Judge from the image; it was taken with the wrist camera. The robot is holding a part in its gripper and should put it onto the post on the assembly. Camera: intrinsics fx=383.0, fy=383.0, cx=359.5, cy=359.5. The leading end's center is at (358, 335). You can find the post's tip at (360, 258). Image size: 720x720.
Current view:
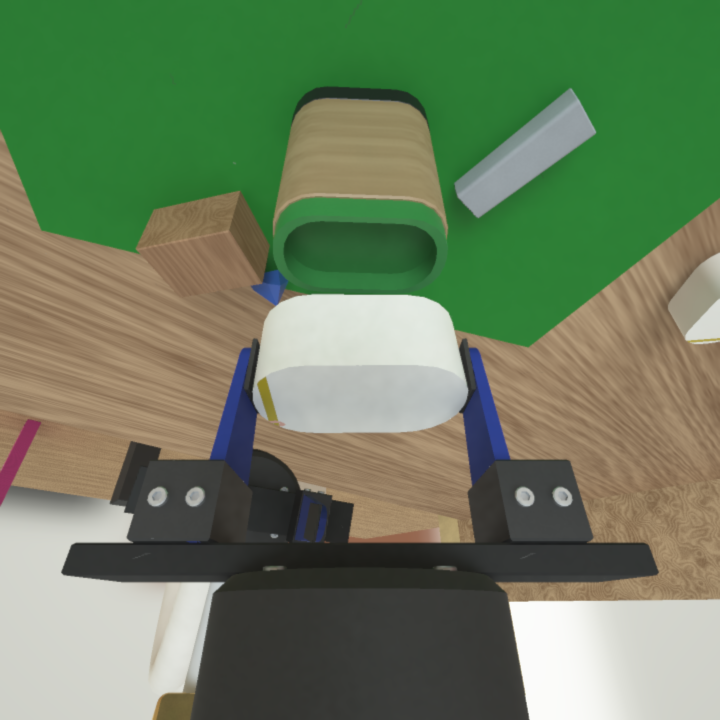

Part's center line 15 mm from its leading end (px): (359, 373)

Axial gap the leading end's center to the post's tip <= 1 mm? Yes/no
No

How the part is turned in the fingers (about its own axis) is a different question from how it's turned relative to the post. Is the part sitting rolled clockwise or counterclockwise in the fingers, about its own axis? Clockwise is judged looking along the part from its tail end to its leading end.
Clockwise
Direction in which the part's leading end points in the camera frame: [-0.03, -0.80, 0.60]

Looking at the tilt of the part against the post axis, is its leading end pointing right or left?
Left

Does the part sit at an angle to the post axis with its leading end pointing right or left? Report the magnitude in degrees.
2° left

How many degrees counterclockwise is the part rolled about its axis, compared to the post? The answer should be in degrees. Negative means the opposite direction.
0

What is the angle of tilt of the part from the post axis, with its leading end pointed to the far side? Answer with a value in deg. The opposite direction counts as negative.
4

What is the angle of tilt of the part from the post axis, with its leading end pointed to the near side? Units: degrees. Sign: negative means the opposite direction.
-4

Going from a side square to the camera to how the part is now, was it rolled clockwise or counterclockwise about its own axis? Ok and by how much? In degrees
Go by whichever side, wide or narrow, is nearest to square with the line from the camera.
3° clockwise
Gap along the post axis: 18.2 mm

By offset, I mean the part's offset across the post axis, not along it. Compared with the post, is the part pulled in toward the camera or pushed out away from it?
Pushed out

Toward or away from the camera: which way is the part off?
Away from the camera
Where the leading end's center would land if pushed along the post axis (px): (358, 294)
